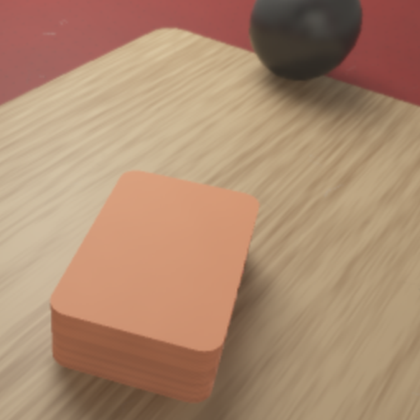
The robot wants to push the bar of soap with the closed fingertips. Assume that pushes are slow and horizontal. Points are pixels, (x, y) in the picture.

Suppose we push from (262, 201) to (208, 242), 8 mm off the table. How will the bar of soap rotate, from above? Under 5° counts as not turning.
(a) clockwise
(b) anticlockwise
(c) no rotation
c
